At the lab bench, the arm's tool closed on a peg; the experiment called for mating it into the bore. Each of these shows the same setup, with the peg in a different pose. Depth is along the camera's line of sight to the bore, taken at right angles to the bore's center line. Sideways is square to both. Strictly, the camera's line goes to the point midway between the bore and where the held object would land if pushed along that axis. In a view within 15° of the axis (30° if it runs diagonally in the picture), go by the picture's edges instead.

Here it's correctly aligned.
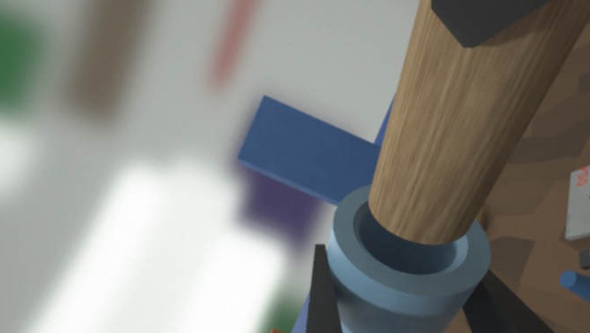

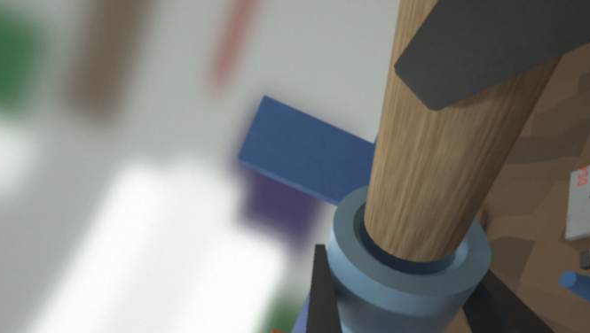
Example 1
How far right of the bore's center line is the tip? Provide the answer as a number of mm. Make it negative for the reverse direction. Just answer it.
0.0
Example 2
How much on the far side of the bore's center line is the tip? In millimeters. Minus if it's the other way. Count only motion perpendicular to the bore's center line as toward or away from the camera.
0.0
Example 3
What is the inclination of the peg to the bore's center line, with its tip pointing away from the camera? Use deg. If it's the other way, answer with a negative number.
+7
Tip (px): (412, 221)
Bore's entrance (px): (408, 230)
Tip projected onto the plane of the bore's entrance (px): (408, 230)
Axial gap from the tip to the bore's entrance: 3.9 mm

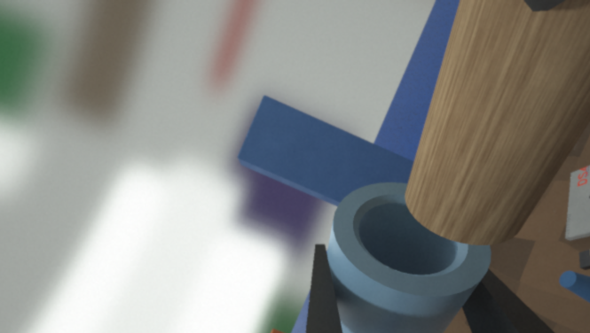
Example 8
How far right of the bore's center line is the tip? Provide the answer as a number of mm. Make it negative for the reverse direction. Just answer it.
+9.0
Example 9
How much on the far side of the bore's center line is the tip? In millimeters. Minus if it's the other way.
-1.4
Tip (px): (461, 203)
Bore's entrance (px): (408, 230)
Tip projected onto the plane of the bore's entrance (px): (439, 247)
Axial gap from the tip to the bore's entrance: 16.5 mm

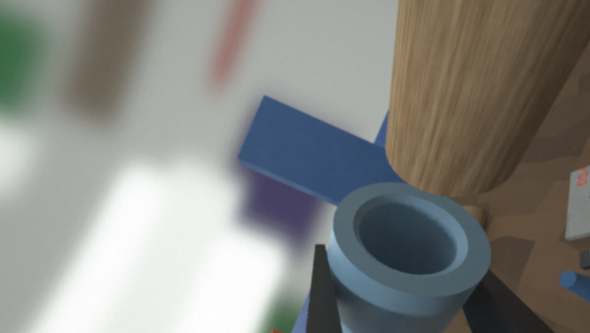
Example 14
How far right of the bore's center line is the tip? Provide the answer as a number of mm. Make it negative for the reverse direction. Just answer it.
+1.2
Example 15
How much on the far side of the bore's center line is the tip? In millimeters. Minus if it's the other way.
-4.2
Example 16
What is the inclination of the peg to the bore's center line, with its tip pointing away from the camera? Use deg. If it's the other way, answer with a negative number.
+17
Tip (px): (449, 146)
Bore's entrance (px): (408, 230)
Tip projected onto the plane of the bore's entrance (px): (409, 242)
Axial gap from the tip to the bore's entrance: 31.9 mm

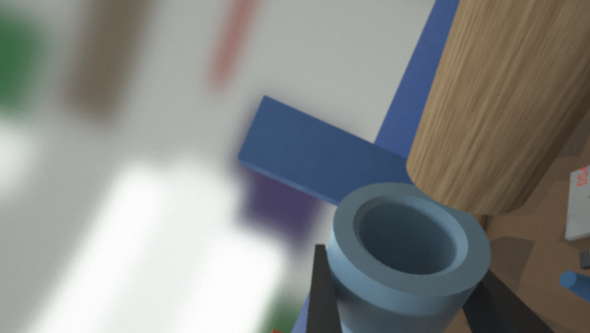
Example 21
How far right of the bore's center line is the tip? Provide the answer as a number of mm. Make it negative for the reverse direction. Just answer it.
+6.9
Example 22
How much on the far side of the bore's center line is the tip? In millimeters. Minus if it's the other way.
-0.8
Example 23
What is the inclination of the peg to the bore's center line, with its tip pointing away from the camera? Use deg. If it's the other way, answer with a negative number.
0
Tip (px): (465, 174)
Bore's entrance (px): (408, 230)
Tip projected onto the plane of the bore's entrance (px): (432, 242)
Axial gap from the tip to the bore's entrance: 24.2 mm

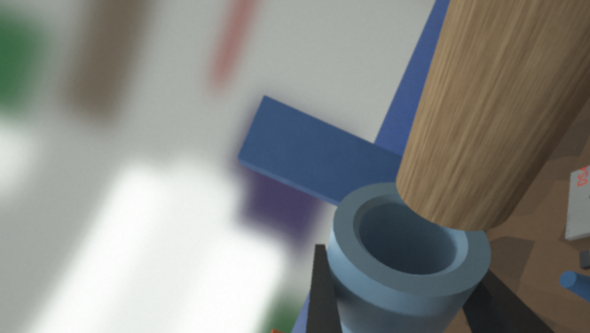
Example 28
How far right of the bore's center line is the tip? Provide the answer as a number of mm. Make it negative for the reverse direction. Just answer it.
+5.8
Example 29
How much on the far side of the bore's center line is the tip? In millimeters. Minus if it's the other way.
-1.2
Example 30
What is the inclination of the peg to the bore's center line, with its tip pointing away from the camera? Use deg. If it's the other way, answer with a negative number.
+2
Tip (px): (452, 189)
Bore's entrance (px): (408, 230)
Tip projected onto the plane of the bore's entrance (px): (428, 241)
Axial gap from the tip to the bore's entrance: 19.3 mm

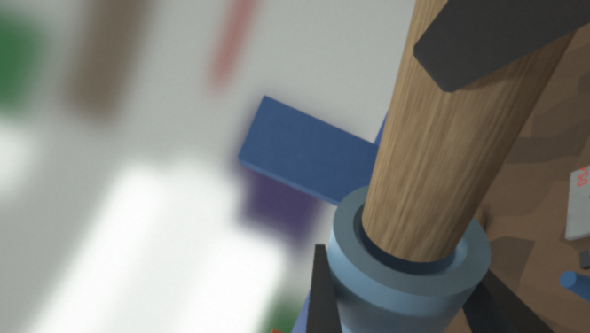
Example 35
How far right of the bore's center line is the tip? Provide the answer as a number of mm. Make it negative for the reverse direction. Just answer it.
-0.5
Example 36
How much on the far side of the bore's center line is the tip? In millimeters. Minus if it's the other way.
+0.1
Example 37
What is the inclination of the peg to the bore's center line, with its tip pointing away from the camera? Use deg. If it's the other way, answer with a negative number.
0
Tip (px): (409, 225)
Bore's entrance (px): (408, 230)
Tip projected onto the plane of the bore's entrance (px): (407, 230)
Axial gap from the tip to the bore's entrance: 2.1 mm

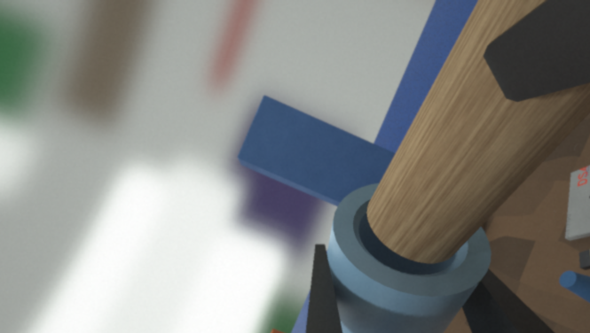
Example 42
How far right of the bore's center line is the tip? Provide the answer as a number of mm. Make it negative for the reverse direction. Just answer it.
+0.2
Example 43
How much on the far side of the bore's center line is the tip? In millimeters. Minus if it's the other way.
+0.1
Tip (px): (412, 223)
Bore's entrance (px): (408, 230)
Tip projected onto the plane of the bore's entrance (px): (409, 230)
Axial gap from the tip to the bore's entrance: 3.1 mm
